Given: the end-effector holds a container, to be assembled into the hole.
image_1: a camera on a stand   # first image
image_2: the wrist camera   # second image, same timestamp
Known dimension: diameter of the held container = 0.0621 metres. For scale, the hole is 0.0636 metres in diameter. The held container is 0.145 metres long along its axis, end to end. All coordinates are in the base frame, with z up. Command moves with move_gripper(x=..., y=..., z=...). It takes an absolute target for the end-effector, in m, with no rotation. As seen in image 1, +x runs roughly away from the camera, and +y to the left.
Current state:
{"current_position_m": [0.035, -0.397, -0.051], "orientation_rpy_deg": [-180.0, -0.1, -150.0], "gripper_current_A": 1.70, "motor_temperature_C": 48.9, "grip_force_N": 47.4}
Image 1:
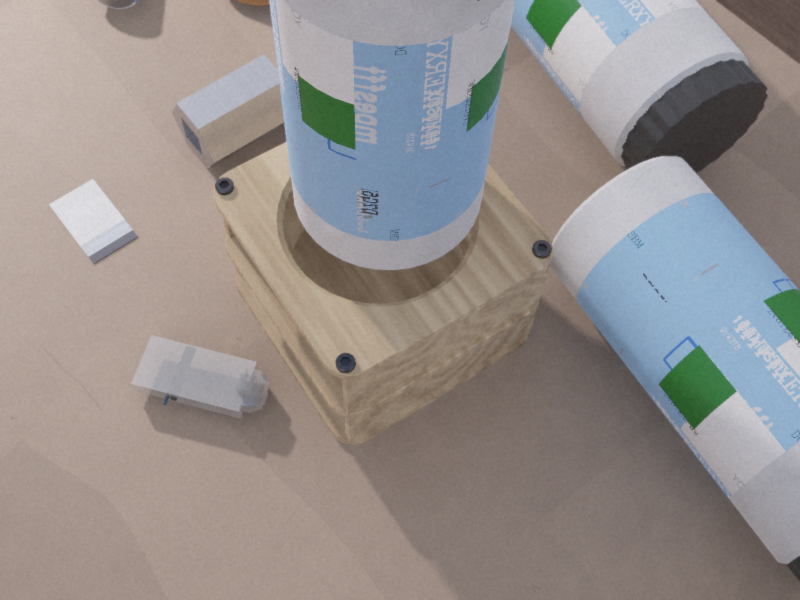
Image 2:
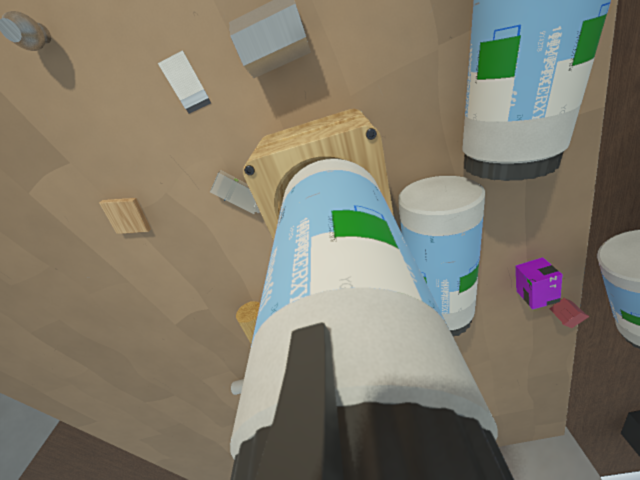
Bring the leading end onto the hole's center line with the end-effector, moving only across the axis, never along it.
move_gripper(x=0.030, y=-0.393, z=-0.051)
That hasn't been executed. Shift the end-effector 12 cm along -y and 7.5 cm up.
move_gripper(x=0.035, y=-0.517, z=0.024)
